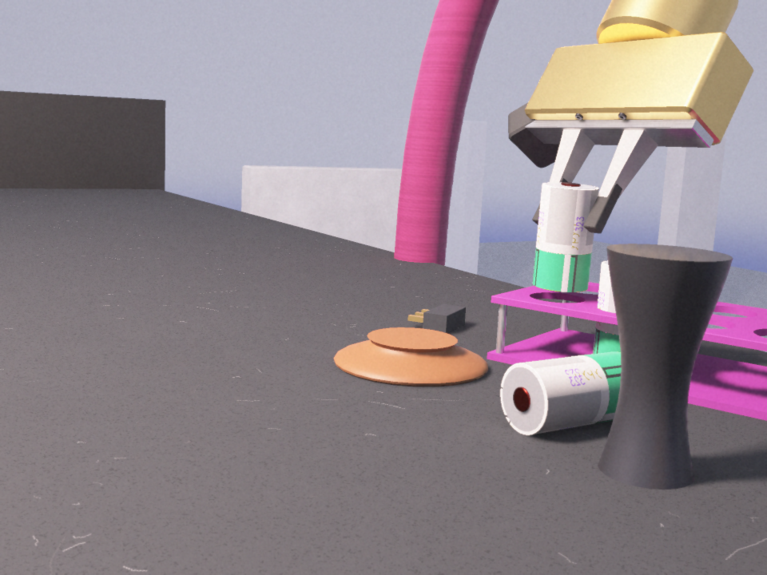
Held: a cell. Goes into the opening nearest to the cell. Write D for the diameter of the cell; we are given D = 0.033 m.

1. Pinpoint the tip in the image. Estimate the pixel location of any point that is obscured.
(560, 286)

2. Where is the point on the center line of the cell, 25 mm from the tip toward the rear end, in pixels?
(564, 245)

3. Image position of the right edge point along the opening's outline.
(585, 300)

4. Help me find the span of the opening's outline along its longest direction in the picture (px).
56

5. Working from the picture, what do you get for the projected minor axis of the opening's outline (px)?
10

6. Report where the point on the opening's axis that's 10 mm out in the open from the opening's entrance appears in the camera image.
(558, 281)

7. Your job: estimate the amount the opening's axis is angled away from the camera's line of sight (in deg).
80

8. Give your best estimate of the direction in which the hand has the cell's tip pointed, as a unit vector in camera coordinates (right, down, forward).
[-0.06, 0.97, 0.22]

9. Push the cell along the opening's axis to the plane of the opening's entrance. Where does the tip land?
(559, 297)

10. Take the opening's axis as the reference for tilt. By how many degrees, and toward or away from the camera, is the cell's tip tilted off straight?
3 degrees, away from the camera.

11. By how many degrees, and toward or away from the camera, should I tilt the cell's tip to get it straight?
3 degrees, toward the camera.

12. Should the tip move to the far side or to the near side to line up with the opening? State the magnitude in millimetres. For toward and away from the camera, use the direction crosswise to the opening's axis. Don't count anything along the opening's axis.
Unclear from this view: probably between 13.0 mm to the near side and 2.0 mm to the far side. I'd look again from closer, or from another side.

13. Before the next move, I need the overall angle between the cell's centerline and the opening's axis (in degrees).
3
